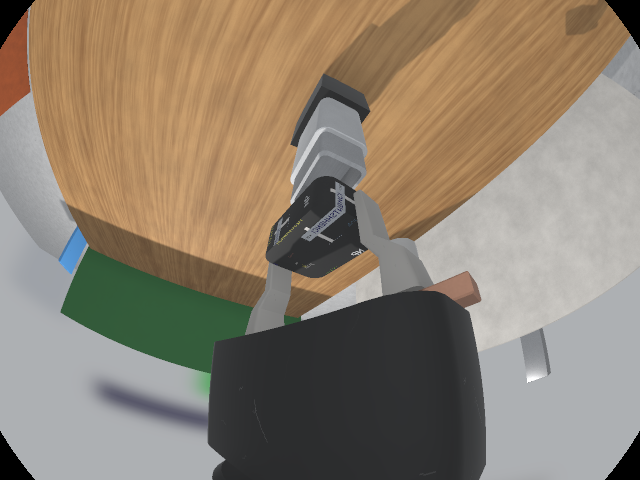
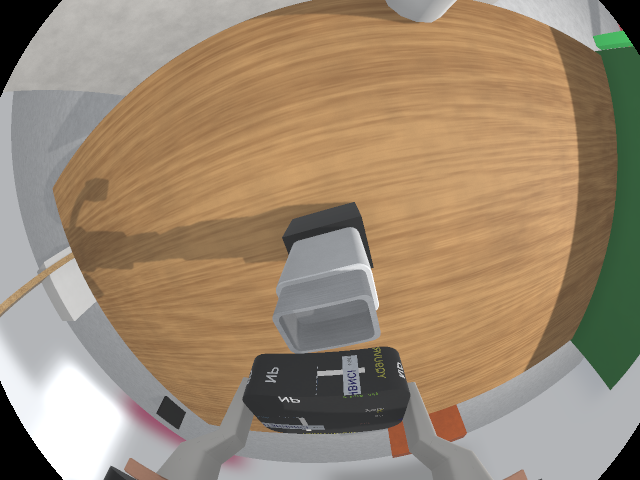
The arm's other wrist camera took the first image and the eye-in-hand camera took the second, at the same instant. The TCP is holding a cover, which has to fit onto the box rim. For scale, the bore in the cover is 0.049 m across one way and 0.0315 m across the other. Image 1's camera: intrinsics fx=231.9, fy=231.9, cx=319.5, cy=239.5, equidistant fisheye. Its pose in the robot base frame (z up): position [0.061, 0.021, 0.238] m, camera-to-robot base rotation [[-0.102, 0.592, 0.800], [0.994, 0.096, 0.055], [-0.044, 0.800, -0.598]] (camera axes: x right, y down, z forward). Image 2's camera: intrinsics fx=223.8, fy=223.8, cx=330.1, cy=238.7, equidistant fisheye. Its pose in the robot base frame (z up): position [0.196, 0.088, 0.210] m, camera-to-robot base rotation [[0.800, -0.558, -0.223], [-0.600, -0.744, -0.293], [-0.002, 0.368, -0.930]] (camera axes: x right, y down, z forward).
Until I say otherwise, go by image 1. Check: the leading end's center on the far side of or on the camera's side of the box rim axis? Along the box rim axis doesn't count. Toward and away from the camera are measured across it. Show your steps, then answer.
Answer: Image 1: leading end at (320, 221), box rim at (326, 188)
Image 2: leading end at (328, 379), box rim at (327, 328)
Let g be the gap along the axis, d the offset away from image 1's camera, and s the offset to the right in image 1
s ≈ -2.2 mm
In image 1 it looks 16.6 mm out along the axis: 0.65 g + 0.76 d + 0.01 s = 16.6
In image 2 it looks 20.6 mm out along the axis: 0.7 g - 0.48 d - 0.53 s = 20.6
Solving: g = 27.0 mm, d = -1.2 mm
So: Camera's side

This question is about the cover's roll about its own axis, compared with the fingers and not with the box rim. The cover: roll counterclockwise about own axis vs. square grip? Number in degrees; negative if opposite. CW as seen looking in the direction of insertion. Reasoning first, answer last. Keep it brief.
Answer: Across its leading end, its midline runs from (290, 205) to (346, 234)
Square in the fingers, that would run from (293, 202) to (343, 236)
So it's rolled about 8° counterclockwise
So: 8

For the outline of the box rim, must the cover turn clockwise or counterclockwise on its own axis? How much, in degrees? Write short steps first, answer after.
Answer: Across its leading end, its midline runs from (290, 205) to (346, 234)
Matched to the box rim, that would run from (287, 209) to (349, 231)
So it's rolled about 9° clockwise
So: 9° counterclockwise
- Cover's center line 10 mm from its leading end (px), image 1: (319, 236)
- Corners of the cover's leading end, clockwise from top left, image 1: (323, 169), (382, 208), (318, 255), (266, 232)
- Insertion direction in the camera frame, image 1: [0.04, -0.80, 0.60]
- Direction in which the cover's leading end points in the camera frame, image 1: [0.04, -0.80, 0.60]
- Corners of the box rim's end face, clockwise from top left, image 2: (269, 314), (371, 292), (382, 338), (292, 354)
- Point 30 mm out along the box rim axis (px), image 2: (326, 382)
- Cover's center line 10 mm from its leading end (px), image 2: (328, 400)
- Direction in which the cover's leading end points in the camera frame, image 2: [0.00, -0.37, 0.93]
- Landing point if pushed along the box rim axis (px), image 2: (329, 332)
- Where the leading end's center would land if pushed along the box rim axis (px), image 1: (322, 186)
